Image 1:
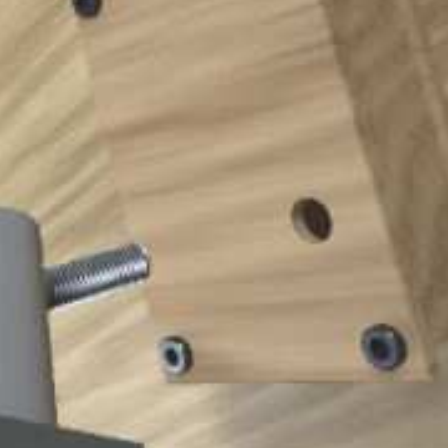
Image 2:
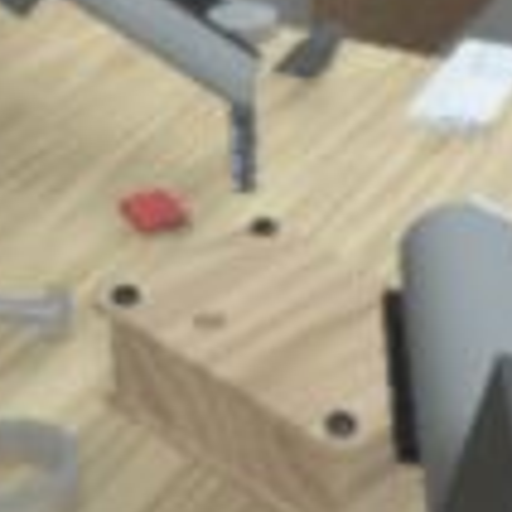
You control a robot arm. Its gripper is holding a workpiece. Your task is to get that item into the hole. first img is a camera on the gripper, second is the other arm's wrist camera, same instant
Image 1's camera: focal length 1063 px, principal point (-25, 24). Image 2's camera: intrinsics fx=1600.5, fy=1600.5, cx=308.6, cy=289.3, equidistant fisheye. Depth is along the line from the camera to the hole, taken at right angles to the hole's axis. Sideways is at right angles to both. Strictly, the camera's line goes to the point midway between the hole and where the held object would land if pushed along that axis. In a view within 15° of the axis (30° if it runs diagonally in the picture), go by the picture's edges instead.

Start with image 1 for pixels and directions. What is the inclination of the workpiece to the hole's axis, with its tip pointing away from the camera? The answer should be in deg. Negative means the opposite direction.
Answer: 0
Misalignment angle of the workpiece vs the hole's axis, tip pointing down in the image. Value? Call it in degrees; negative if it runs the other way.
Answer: 0
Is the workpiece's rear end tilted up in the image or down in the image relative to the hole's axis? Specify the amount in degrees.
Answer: 0°
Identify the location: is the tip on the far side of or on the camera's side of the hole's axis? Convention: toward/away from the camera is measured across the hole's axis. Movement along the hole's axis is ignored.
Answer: Far side
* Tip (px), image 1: (137, 262)
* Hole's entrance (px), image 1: (311, 220)
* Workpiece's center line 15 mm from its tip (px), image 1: (64, 285)
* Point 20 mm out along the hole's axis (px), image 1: (231, 246)
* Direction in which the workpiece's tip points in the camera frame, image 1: [0.78, -0.08, 0.62]
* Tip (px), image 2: (244, 188)
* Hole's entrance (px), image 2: (208, 320)
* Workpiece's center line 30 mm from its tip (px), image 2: (242, 59)
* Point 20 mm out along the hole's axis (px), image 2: (206, 241)
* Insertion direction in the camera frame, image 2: [0.00, 0.85, 0.53]
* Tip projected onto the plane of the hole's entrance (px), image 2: (246, 303)
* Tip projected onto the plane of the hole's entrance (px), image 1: (257, 224)
